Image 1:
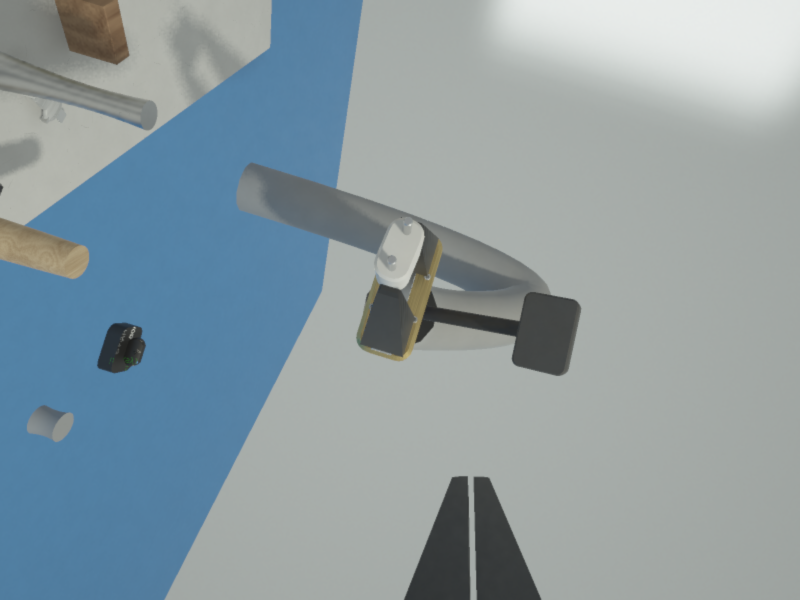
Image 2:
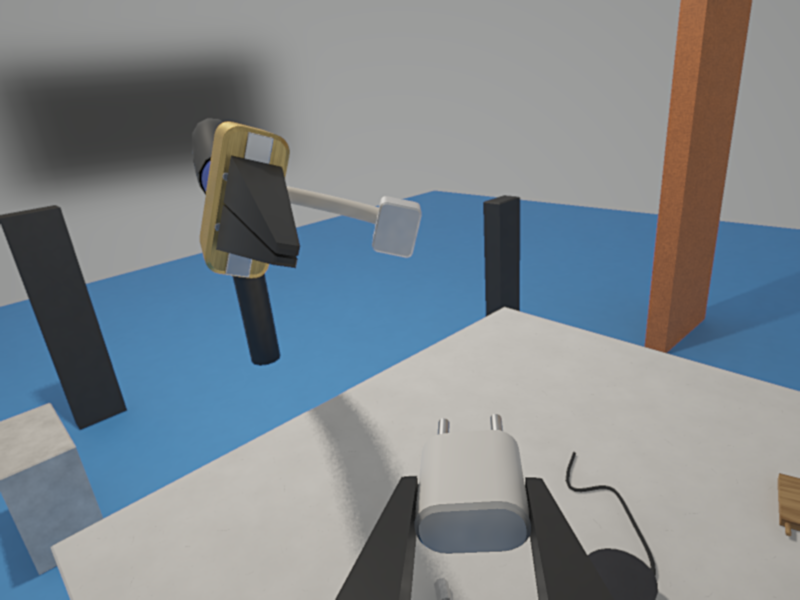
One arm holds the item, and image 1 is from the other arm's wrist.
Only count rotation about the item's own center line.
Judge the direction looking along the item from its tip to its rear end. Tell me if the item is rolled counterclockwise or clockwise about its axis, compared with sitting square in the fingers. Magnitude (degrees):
5 degrees clockwise
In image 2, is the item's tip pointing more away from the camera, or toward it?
Away
